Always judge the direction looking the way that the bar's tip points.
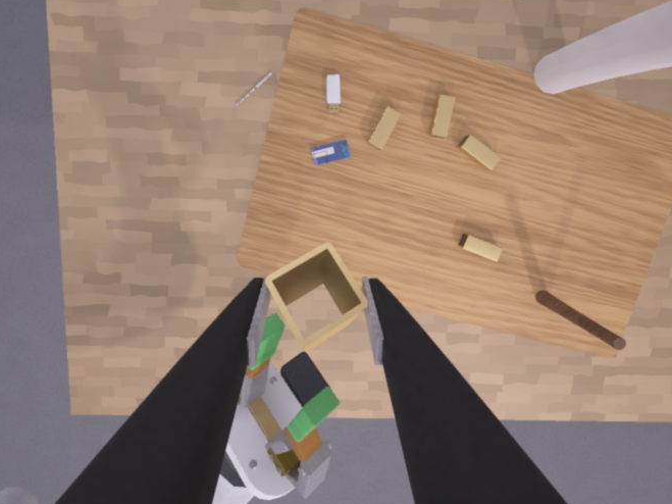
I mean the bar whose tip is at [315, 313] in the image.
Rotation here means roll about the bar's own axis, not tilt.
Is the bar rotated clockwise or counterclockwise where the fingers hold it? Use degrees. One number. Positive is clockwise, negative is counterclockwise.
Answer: -31.5
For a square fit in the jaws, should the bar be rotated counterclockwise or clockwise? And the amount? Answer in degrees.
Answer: Clockwise, 31.5°
